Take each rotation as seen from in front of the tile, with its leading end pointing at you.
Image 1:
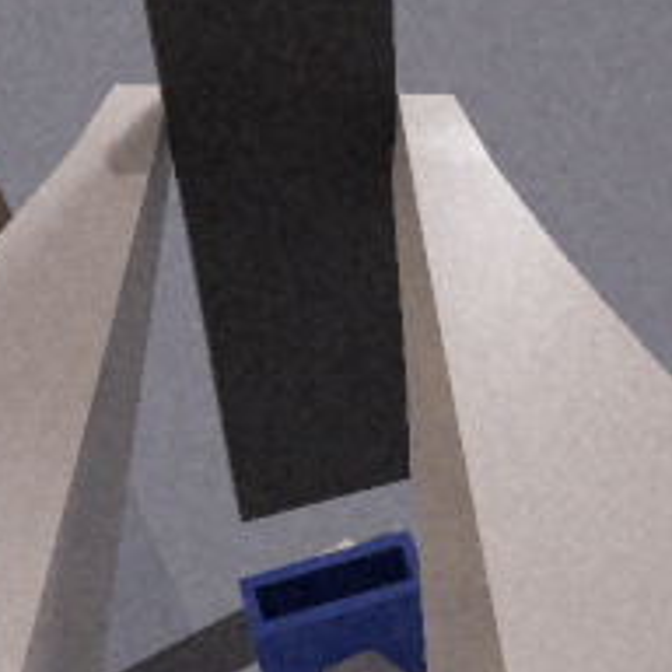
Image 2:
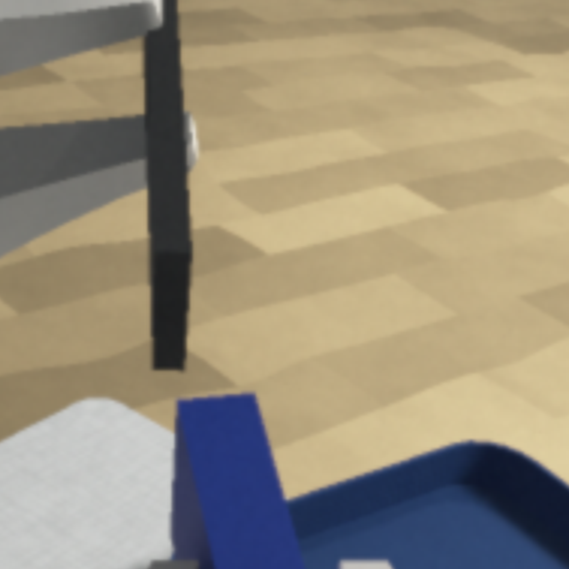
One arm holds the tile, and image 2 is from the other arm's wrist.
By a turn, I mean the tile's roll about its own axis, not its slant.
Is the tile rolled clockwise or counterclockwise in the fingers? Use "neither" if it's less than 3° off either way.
clockwise
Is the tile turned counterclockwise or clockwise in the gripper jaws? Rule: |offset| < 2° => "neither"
clockwise
